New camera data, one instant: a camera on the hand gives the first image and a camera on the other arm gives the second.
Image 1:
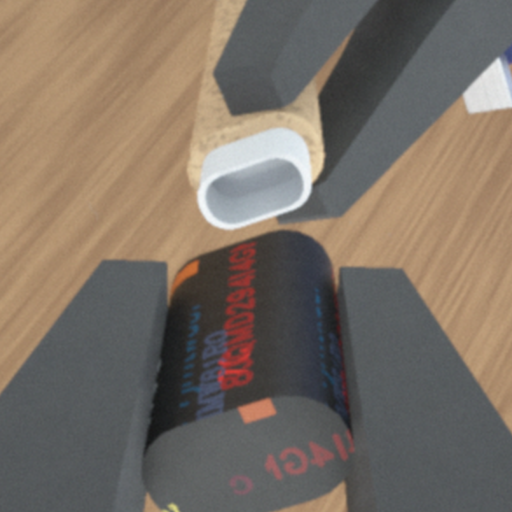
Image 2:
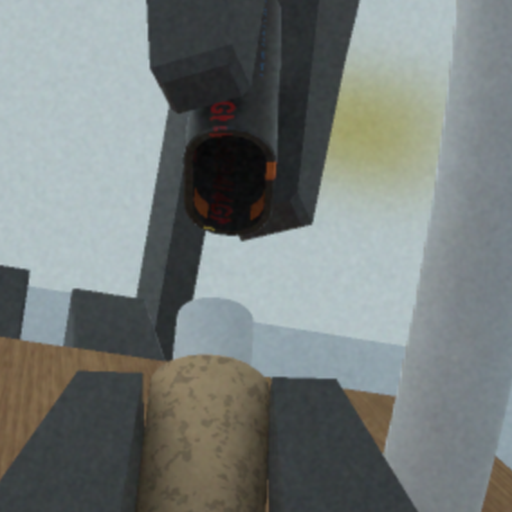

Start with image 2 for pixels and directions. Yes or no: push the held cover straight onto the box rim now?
Yes. It's lined up and straight, so slide it straight on.
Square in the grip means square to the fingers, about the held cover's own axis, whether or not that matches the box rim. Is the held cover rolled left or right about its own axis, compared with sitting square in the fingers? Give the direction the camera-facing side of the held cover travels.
Right
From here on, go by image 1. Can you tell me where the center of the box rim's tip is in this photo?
[254, 191]
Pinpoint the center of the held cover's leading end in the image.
[252, 285]
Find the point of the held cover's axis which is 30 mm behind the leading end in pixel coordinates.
[248, 441]
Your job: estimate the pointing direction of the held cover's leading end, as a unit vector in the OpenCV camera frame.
[-0.03, -0.47, 0.88]
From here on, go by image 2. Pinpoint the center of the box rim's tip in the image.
[215, 343]
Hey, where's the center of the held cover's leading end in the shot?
[229, 185]
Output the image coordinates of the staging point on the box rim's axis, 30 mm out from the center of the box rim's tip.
[228, 176]
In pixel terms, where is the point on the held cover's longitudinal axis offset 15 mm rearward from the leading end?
[234, 115]
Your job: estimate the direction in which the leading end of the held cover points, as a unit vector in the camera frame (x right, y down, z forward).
[-0.04, 0.80, -0.60]
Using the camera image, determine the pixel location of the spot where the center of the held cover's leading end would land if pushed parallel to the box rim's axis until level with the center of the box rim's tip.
[217, 341]
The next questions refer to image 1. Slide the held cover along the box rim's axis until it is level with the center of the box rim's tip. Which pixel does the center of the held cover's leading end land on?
[256, 189]
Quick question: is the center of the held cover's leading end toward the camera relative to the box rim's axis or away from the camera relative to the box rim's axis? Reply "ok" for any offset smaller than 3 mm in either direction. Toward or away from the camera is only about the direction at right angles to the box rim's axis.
ok
